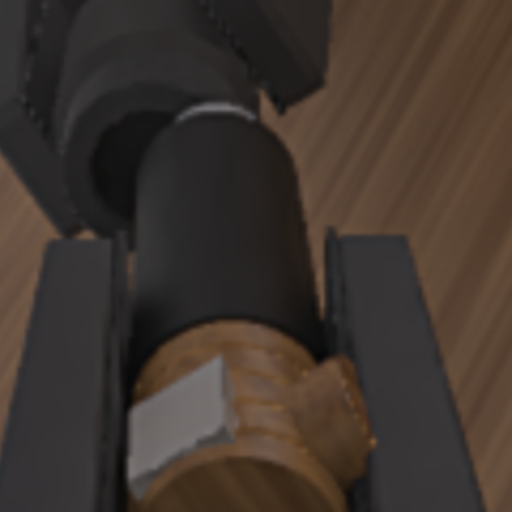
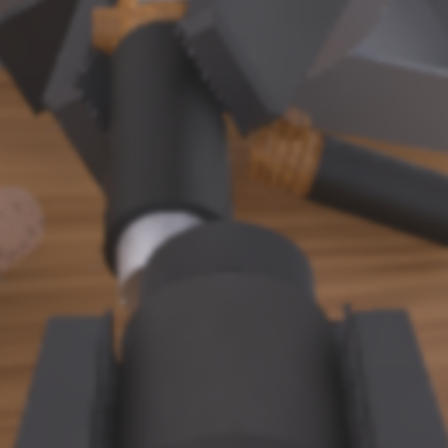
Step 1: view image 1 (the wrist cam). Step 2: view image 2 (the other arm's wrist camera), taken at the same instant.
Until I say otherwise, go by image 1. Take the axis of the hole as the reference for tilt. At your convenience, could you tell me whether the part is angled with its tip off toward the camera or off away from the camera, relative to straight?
Away
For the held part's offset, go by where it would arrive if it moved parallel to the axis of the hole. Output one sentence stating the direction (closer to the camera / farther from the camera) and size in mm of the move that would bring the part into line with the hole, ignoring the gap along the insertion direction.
Move it 1.8 mm farther from the camera.
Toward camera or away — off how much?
1.8 mm toward the camera.
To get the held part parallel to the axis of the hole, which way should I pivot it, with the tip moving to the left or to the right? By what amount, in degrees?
0.9° right
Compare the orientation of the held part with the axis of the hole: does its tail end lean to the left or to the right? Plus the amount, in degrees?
0.9° right
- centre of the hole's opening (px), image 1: (154, 171)
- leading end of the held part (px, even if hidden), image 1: (216, 156)
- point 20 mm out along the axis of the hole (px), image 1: (146, 297)
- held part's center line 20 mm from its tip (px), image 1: (222, 272)
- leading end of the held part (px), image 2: (170, 293)
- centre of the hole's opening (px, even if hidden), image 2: (226, 282)
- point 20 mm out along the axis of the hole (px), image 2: (223, 150)
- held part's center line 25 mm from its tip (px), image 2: (167, 129)
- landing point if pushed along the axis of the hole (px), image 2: (170, 296)
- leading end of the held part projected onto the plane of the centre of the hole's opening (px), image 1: (216, 154)
